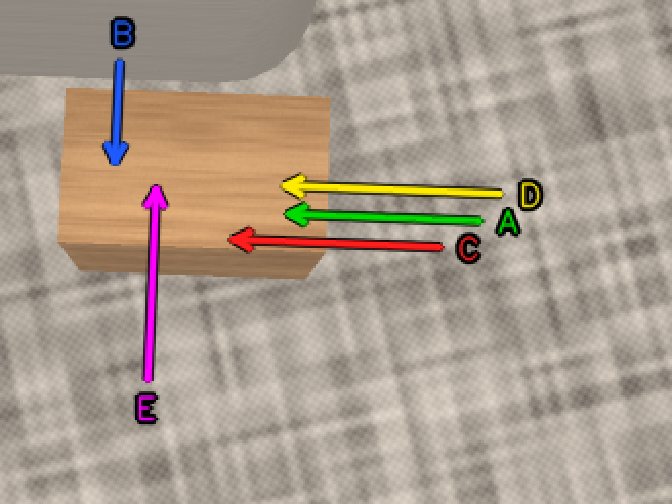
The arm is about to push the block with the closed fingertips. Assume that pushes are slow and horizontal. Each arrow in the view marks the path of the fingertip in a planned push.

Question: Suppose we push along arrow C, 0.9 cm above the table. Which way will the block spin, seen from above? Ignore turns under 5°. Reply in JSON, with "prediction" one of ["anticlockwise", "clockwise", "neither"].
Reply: {"prediction": "clockwise"}
